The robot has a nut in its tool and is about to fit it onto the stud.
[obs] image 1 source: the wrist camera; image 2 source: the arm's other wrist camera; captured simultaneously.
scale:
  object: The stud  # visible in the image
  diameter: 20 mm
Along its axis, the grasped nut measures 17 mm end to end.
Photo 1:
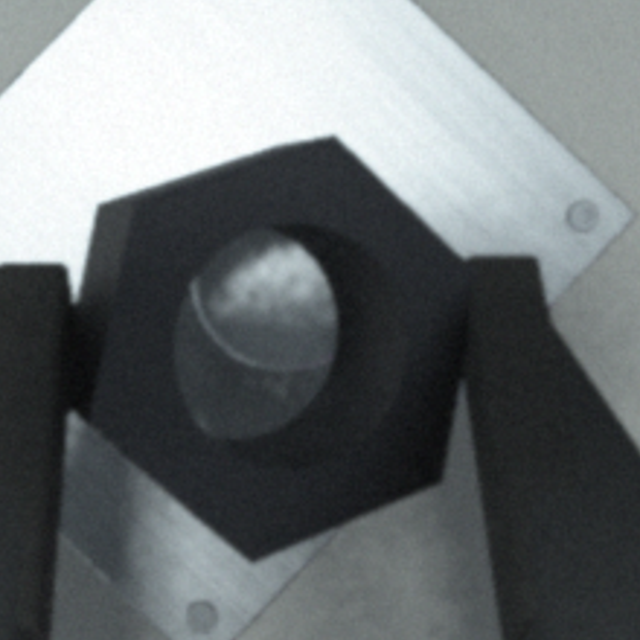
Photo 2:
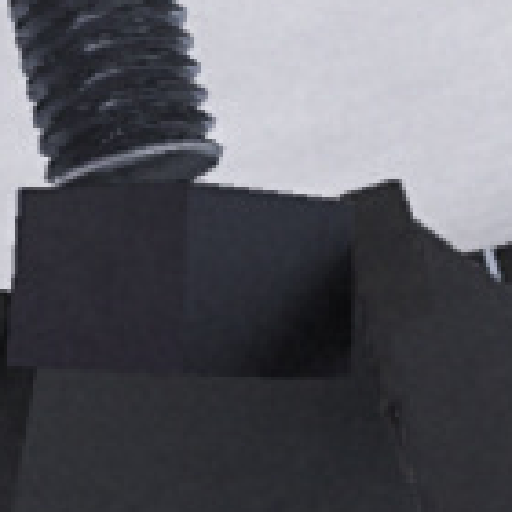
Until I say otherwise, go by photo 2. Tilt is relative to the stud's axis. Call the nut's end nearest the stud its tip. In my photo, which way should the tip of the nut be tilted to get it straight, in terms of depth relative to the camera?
Away from the camera

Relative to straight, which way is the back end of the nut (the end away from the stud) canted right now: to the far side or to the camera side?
Far side

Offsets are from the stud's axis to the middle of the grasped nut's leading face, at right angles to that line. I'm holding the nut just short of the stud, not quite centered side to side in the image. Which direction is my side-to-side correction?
Leftward.

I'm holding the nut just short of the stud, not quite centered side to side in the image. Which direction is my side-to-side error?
Rightward.

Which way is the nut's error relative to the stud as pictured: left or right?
Right

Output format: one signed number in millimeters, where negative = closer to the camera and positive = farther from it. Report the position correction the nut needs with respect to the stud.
5.8

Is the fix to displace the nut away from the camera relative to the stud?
Yes

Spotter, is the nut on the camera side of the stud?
Yes

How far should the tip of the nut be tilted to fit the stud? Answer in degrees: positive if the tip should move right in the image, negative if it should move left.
-16°

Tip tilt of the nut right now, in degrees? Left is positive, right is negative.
-16°
